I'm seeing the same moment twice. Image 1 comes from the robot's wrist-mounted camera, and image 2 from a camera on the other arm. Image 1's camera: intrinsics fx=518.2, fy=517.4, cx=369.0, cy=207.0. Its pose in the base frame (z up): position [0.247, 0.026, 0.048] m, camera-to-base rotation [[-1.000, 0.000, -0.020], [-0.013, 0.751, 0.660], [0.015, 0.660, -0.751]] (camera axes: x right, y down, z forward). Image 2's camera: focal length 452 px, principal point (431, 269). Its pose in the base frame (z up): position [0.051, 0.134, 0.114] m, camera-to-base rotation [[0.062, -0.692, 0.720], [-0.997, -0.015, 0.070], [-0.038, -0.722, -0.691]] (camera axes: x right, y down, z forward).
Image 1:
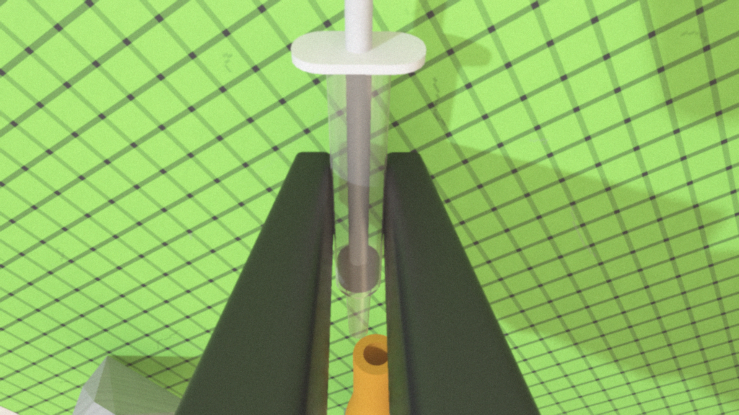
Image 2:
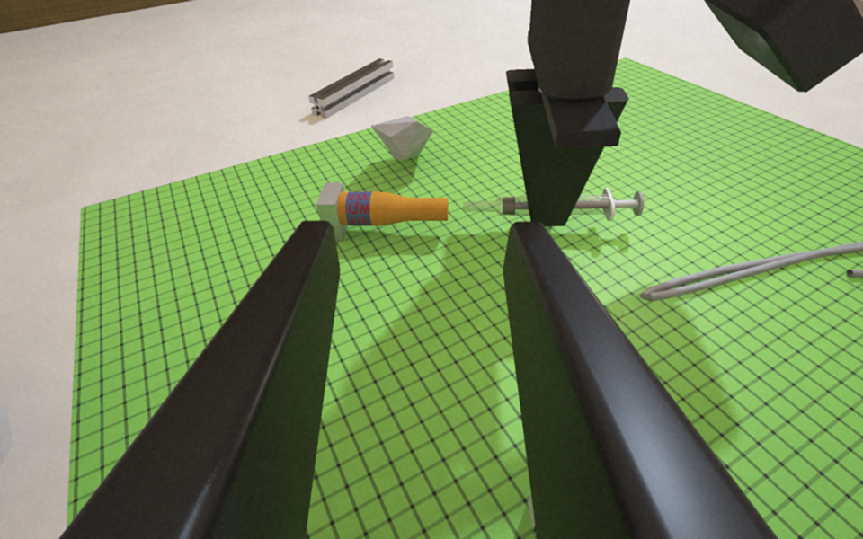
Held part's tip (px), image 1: (358, 330)
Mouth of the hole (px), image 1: (376, 353)
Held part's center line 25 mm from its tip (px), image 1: (358, 265)
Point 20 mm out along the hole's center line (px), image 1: (378, 305)
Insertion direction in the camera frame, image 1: [-0.01, 0.75, 0.66]
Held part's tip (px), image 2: (462, 206)
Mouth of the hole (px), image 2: (447, 209)
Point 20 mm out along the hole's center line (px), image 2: (486, 209)
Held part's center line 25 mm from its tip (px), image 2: (510, 206)
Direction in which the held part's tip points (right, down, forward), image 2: [-1.00, 0.00, 0.09]
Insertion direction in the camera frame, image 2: [-1.00, -0.02, 0.07]
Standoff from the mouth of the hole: 7.8 mm
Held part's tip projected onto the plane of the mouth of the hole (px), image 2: (448, 206)
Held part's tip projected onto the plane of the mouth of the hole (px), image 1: (358, 348)
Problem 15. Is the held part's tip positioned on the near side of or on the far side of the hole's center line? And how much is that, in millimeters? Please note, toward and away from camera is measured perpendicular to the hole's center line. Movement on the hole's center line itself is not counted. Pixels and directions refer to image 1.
1.6 mm to the far side
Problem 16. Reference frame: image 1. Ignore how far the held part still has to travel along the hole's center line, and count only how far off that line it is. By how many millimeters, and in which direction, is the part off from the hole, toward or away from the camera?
1.6 mm away from the camera
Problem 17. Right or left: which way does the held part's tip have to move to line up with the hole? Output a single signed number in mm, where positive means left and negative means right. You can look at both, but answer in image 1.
-4.7
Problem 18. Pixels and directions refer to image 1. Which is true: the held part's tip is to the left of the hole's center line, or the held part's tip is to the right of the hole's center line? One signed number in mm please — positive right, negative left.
-4.7
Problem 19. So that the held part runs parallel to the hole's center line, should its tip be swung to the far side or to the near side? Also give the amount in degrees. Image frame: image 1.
2° to the near side
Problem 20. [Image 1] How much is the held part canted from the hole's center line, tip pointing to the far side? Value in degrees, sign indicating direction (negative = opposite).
+2
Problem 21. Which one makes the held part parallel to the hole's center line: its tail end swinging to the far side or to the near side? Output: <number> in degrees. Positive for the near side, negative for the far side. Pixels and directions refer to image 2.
-1
